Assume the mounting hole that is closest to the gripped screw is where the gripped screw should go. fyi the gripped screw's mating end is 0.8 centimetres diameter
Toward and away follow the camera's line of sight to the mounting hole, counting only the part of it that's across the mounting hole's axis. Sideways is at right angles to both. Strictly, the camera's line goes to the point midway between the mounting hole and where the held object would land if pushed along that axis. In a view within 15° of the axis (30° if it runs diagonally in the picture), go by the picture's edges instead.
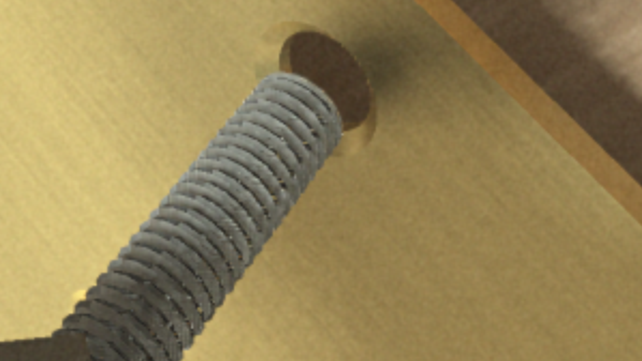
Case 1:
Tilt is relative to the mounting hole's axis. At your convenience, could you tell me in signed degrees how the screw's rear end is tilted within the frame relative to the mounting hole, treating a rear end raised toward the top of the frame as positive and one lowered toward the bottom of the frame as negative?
-11°

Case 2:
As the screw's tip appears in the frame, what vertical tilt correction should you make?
Tip tilted down
